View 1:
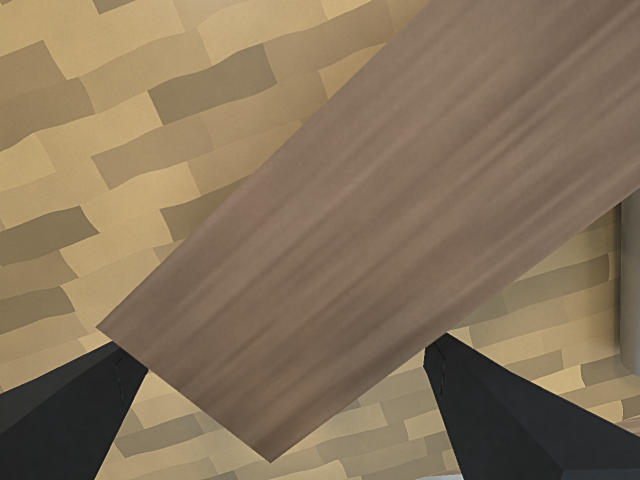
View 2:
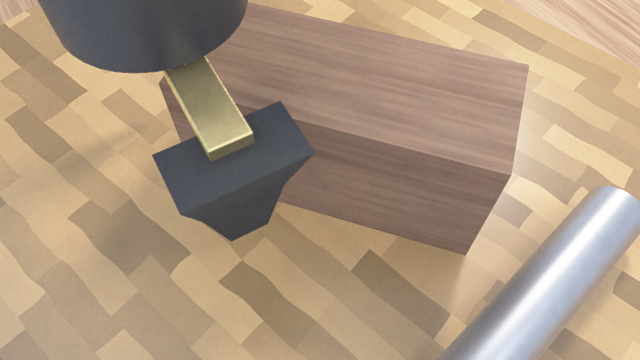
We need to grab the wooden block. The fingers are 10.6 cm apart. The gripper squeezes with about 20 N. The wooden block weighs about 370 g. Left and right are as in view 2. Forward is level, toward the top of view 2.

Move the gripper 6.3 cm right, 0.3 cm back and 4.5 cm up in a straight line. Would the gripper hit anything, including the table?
Yes
